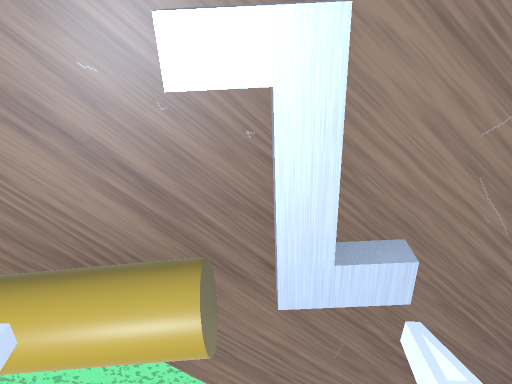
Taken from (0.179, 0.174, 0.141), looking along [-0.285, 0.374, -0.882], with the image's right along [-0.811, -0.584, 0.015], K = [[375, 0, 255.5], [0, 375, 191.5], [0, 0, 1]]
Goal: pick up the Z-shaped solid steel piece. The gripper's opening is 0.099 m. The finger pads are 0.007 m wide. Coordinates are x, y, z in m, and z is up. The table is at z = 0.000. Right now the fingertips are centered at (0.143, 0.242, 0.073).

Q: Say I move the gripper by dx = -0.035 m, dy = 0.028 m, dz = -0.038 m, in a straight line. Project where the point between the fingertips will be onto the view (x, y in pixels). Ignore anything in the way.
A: (256, 331)

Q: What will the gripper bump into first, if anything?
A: The rod
